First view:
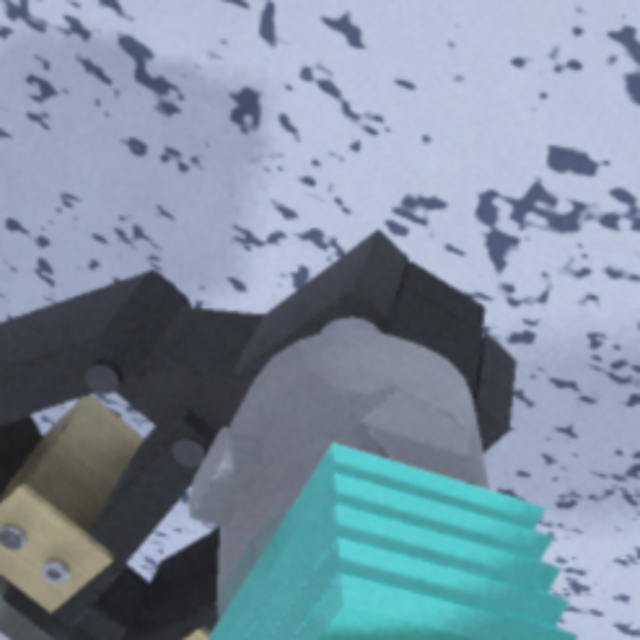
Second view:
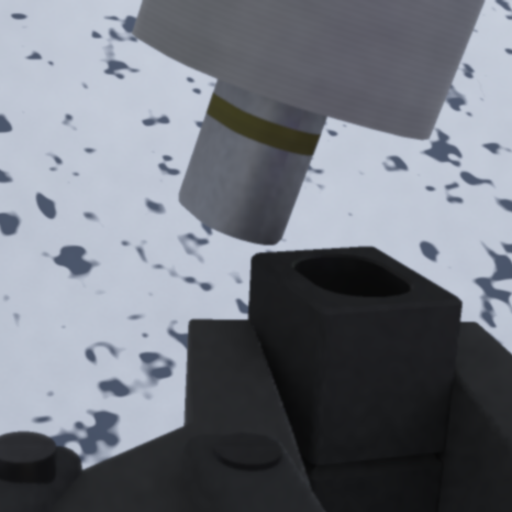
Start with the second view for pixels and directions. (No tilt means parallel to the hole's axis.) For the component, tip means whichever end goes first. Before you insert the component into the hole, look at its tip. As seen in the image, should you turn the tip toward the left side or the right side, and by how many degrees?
The right side, 17 degrees
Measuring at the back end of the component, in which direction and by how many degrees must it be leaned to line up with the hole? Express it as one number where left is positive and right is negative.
+17°
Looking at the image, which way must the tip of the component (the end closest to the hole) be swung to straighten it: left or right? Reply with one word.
right
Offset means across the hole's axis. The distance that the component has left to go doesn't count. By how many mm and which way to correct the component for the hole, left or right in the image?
11 mm right
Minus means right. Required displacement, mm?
-11 mm
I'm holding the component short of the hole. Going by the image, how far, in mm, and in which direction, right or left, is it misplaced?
11 mm, left
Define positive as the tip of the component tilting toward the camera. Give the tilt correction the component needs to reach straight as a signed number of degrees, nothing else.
-3
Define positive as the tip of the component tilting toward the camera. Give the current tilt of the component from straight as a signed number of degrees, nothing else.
3
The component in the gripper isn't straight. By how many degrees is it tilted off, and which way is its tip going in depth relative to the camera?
3°, tip toward the camera
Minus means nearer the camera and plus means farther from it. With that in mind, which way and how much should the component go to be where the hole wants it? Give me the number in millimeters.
-1 mm
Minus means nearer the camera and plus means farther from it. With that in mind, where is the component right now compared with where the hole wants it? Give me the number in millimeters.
+1 mm
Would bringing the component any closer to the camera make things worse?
No
